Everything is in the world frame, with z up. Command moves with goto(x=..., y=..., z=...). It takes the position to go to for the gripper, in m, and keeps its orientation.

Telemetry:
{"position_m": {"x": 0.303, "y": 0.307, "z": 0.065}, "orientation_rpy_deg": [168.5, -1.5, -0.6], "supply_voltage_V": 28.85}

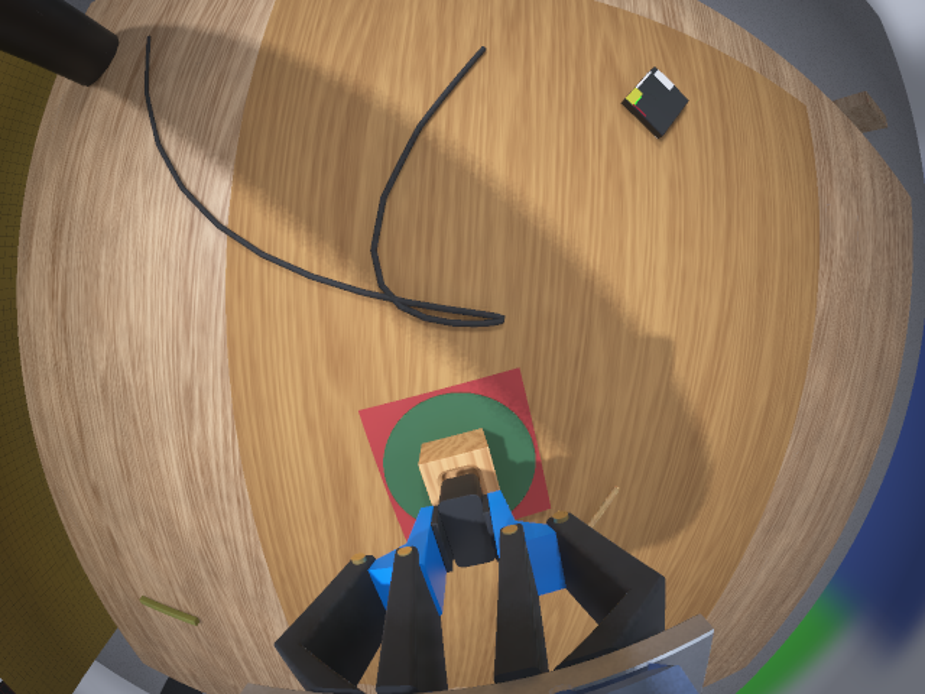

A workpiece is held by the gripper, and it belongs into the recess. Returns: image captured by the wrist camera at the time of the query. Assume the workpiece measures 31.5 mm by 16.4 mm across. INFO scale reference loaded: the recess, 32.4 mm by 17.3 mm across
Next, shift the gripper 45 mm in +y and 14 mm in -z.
goto(x=0.303, y=0.352, z=0.051)
